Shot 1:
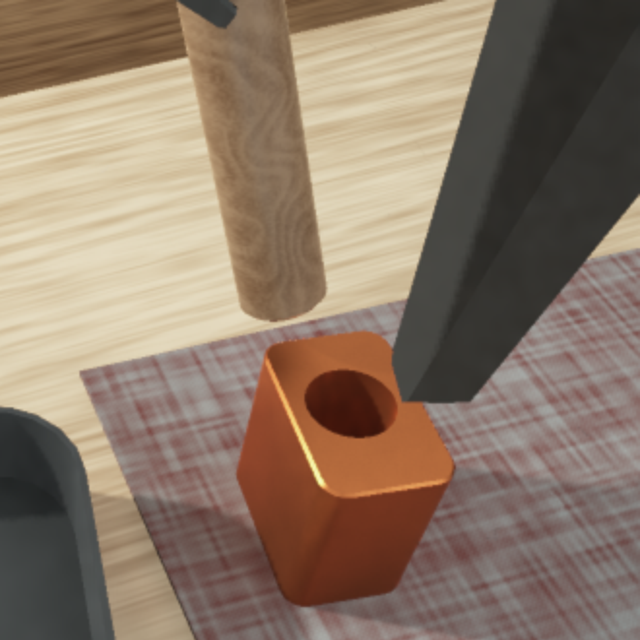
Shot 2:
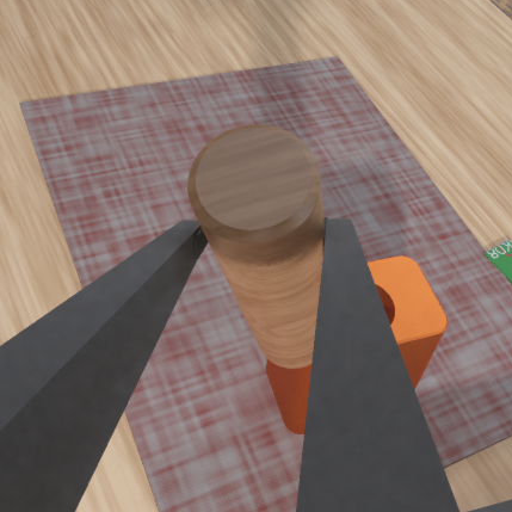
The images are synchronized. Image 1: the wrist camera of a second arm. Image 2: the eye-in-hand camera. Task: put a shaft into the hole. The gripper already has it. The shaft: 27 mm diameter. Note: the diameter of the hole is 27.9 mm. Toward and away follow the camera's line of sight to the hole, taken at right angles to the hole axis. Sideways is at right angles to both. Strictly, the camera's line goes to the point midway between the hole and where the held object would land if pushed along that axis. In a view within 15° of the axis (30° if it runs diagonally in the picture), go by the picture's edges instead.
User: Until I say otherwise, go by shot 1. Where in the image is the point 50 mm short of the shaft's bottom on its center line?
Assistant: [257, 153]
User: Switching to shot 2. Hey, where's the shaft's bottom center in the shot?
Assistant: [294, 332]
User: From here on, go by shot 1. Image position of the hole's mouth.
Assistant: [350, 402]
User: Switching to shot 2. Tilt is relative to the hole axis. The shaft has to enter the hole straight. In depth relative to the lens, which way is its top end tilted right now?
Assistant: Toward the lens
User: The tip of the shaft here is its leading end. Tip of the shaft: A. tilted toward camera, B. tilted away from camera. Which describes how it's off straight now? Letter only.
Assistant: B
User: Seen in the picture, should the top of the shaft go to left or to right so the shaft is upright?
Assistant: right
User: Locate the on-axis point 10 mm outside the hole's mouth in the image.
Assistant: [366, 292]
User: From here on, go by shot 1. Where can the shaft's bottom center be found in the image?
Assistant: [283, 300]
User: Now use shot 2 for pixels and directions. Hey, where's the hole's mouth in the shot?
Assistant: [361, 306]
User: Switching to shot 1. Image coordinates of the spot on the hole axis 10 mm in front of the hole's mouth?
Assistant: [358, 380]
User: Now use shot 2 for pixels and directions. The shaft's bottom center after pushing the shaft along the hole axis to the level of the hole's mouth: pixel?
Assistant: [290, 351]
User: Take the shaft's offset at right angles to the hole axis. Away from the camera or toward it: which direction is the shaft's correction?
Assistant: Away from the camera.
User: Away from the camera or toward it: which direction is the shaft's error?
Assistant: Toward the camera.
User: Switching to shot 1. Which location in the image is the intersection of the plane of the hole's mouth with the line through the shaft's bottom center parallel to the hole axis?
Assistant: [276, 330]
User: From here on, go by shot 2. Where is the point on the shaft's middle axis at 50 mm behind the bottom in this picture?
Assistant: [283, 289]
